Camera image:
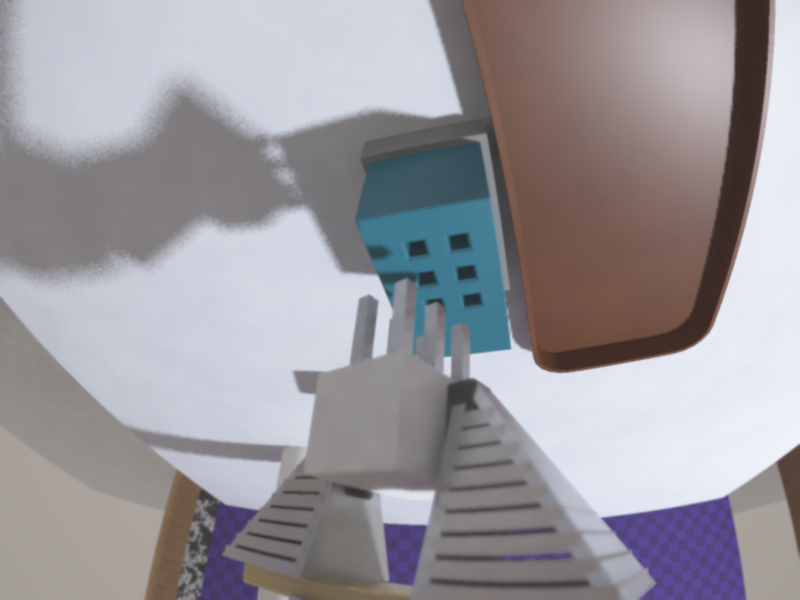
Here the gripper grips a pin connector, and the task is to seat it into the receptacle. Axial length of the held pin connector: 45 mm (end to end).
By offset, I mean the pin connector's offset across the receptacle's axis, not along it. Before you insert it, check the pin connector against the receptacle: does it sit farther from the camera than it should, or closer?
Closer
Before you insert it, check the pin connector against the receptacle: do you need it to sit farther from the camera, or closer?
Farther
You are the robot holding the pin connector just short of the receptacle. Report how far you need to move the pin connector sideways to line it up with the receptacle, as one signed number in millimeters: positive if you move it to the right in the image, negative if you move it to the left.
+8 mm
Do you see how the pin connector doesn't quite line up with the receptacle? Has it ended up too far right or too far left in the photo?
It's ended up too far left.
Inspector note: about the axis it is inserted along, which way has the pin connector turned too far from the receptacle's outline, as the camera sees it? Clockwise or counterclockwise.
counterclockwise
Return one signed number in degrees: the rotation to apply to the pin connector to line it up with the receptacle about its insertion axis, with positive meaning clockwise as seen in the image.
23
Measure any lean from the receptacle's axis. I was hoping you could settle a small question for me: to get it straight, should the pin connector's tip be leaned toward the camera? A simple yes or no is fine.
No
